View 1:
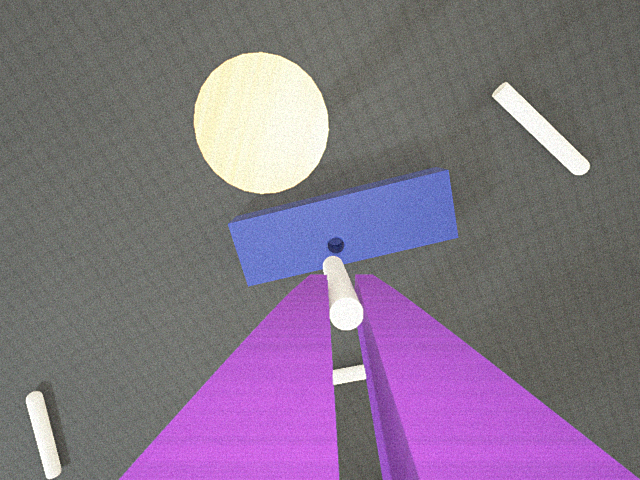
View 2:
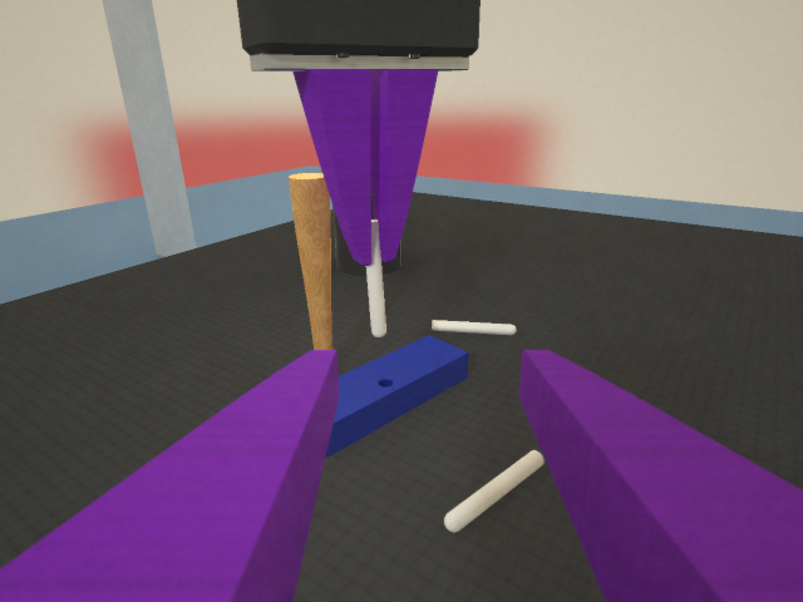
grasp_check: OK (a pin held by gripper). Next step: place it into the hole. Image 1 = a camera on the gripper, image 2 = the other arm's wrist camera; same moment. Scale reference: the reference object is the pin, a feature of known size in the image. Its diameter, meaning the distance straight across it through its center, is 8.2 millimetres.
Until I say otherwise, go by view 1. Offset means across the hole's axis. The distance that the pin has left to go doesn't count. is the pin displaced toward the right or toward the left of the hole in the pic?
toward the left
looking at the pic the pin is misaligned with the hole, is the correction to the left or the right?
to the right
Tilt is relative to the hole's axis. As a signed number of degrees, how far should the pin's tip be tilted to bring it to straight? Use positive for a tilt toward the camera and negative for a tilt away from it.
+8°
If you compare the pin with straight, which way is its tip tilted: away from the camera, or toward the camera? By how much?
Away from the camera, 8 degrees
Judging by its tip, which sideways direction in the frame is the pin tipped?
Left
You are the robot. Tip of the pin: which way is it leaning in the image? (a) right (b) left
b
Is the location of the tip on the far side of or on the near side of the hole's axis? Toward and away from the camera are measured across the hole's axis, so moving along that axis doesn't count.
Near side
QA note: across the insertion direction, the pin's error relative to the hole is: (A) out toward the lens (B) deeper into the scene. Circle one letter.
A
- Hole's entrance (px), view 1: (336, 246)
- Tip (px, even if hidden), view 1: (332, 264)
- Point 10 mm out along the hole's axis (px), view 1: (336, 252)
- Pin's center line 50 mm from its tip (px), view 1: (342, 298)
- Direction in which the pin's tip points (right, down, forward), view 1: [-0.02, -0.13, 0.99]
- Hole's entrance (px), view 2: (386, 381)
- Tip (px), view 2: (379, 337)
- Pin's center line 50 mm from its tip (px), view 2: (372, 246)
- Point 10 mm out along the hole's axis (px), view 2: (385, 366)
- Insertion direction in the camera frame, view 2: [0.01, 0.92, 0.39]
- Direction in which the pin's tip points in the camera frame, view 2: [0.06, 0.96, 0.26]
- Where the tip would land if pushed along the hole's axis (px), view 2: (381, 382)
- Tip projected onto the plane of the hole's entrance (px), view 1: (330, 244)
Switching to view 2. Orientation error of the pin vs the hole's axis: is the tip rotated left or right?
Right
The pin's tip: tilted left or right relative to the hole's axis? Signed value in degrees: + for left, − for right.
-2
